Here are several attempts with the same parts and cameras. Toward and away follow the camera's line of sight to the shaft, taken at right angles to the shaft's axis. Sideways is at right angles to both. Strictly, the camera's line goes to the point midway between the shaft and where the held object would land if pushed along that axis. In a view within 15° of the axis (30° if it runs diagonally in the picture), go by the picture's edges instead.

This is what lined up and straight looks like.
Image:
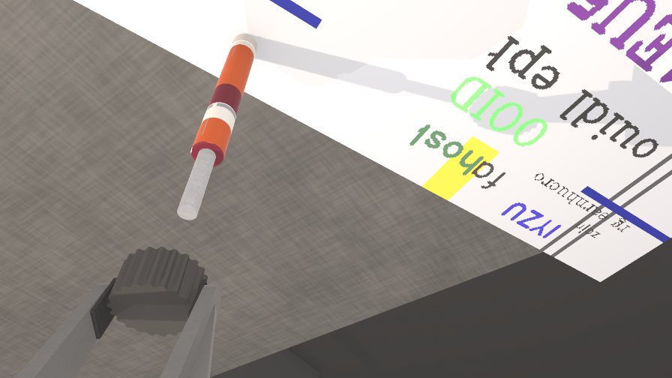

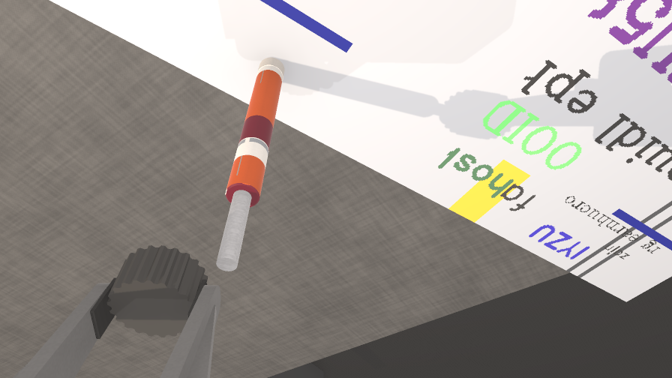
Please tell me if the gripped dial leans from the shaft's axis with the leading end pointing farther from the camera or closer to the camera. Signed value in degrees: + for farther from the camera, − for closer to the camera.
4
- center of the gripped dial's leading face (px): [166, 275]
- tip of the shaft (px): [226, 264]
